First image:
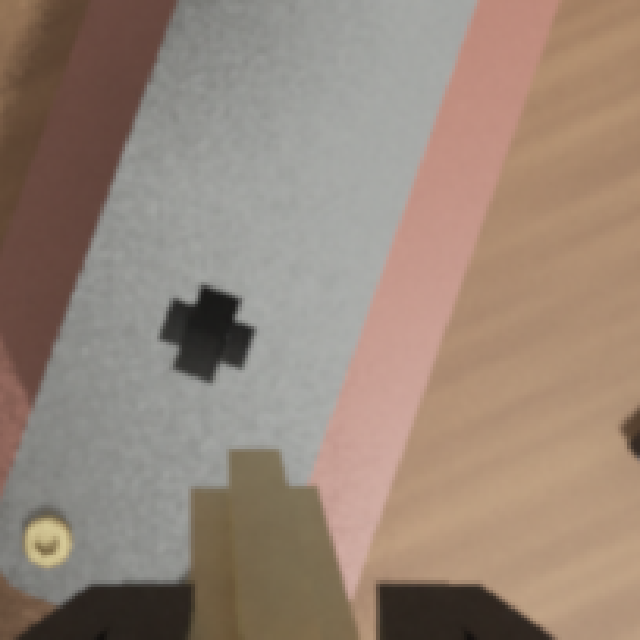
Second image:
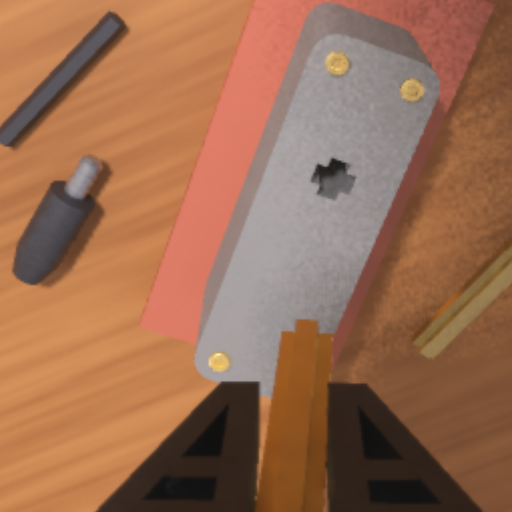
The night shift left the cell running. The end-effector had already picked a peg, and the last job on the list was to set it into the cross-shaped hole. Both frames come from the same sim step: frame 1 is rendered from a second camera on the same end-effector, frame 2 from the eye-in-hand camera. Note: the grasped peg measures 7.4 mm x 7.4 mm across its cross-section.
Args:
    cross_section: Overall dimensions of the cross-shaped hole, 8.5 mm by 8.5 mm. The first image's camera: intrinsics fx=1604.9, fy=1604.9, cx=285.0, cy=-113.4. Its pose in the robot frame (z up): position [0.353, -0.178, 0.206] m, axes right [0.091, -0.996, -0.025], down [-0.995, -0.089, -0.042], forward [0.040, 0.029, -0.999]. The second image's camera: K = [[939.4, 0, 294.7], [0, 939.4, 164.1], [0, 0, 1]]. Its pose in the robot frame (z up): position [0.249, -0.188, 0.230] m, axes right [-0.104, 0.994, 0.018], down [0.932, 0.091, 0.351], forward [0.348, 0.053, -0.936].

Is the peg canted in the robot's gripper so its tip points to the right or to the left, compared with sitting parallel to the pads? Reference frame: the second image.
Right
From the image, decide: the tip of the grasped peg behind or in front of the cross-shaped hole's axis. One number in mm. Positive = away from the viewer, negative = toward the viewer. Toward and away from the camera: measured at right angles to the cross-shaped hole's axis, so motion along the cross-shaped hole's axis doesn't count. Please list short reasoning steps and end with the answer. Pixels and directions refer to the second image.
The second image: tip at (307, 340), cross-shaped hole at (333, 179)
The first image: tip at (253, 512), cross-shaped hole at (207, 333)
Let g be the gap along the axis, d the offset away from the second image's camera, and s the offset to the right in the second image
s ≈ -7.2 mm
In the second image it looks 22.6 mm out along the axis: 0.37 g + 0.93 d + 0.05 s = 22.6
In the first image it looks 8.7 mm out along the axis: 0.24 g - 0.89 d + 0.4 s = 8.7
Solving: g = 56.5 mm, d = 2.2 mm
=> +2.2
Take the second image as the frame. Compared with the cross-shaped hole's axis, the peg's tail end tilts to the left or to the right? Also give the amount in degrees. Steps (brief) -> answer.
Tip at (307, 340)
30 mm back along its center line: (292, 485)
If it were straight, that would be at (315, 477)
The difference has a component of 23.3 px to the left
At about 8.65 px/mm, that's 23.3 / 8.65 = 2.7 mm
Its tail end leans asin(2.7 / 30) = 5° that way, so its tip points to the right
=> Left, 5 degrees
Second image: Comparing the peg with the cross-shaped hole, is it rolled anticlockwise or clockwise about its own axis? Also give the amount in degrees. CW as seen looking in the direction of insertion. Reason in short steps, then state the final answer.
Across its tip, its midline runs from (281, 339) to (332, 341)
Matched to the cross-shaped hole, that would run from (283, 332) to (331, 349)
So it's rolled about 20° anticlockwise
=> Anticlockwise, 20 degrees
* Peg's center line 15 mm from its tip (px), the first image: (266, 607)
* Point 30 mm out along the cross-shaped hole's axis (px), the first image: (177, 428)
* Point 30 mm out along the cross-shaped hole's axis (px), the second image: (343, 243)
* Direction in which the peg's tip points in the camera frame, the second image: [0.07, -0.38, 0.92]
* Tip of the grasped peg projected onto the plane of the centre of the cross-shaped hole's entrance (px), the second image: (298, 192)
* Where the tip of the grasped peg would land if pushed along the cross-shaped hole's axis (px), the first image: (280, 302)
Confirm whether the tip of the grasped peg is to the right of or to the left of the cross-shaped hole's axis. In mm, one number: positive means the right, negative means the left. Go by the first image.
+6.9
